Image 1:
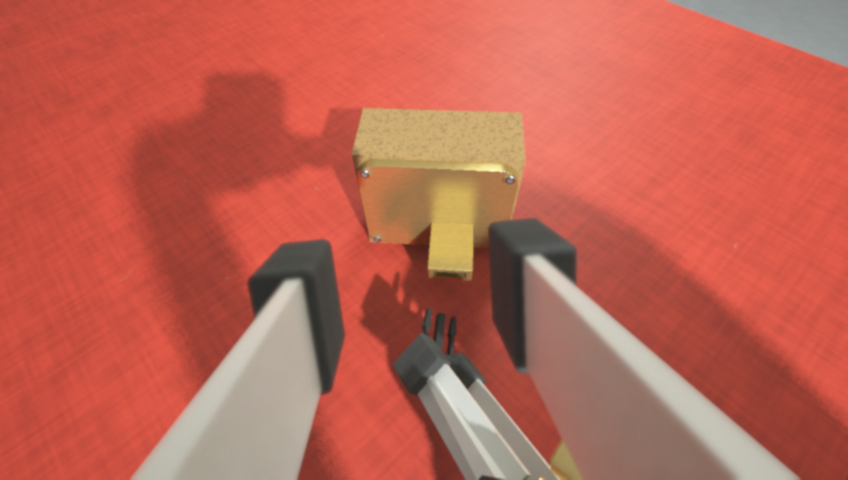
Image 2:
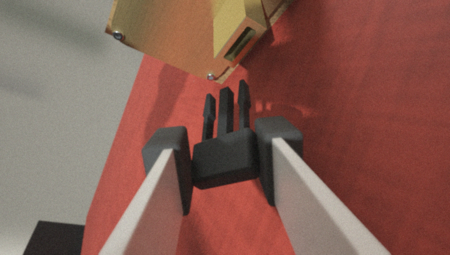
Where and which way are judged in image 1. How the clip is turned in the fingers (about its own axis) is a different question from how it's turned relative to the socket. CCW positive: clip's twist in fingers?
+29.1°
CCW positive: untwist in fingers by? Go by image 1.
-29.1°
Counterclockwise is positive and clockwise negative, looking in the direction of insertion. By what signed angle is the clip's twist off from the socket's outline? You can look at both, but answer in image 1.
-25.3°
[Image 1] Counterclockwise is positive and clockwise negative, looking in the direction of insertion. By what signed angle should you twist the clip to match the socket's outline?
+25.3°
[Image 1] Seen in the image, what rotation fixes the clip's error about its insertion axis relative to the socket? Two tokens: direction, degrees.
anticlockwise 25.3
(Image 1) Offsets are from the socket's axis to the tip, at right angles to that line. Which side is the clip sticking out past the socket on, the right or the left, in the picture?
left
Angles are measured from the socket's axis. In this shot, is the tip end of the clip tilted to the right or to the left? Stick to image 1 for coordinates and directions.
It's tilted to the right.
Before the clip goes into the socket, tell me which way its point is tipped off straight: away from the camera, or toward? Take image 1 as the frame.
Away
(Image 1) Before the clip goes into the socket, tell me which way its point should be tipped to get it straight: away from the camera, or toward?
Toward
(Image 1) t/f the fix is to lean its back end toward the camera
false
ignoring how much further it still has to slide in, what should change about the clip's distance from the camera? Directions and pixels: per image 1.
make it farther
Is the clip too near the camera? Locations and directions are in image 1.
Yes
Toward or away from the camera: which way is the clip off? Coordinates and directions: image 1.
Toward the camera
